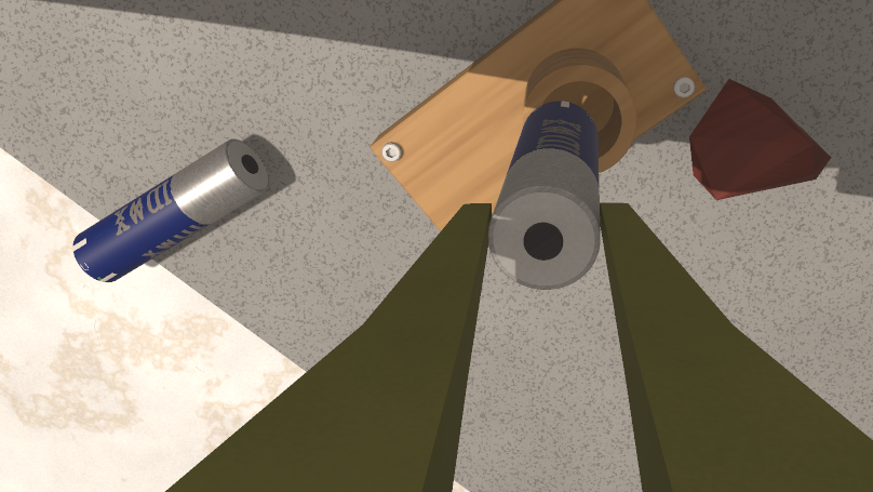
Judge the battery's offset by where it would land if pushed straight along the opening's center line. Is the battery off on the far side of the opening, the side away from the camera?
Yes
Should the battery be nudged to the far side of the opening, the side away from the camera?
No
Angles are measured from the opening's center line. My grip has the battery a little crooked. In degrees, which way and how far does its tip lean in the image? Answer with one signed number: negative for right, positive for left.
-3°
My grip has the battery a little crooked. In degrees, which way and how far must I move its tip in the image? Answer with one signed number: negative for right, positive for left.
3°
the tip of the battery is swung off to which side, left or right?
right
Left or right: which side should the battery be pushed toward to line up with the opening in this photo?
right
